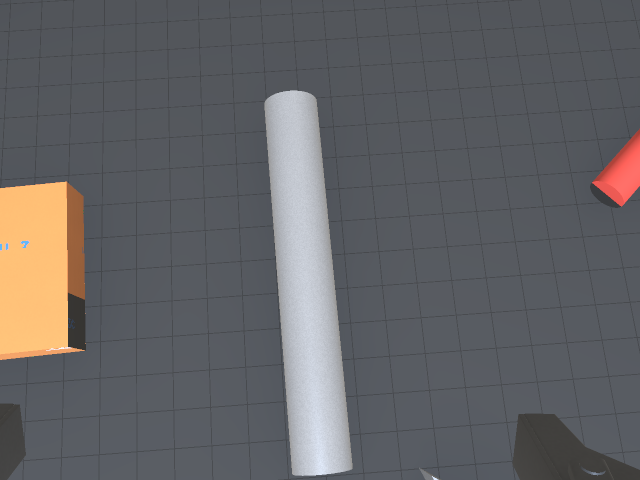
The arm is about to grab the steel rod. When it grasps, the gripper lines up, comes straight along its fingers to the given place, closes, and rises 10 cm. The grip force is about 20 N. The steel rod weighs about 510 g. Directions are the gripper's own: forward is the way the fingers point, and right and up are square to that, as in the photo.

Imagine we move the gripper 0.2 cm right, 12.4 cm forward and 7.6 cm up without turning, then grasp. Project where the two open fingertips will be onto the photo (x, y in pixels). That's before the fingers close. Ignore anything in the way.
(156, 72) and (443, 78)

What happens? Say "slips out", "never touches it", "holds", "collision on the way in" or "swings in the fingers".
never touches it

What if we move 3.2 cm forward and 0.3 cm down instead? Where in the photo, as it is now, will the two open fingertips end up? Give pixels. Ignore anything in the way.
(78, 373) and (479, 380)

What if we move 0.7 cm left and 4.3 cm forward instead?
(67, 346) and (447, 353)

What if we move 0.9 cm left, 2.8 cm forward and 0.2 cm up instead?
(35, 362) and (449, 370)
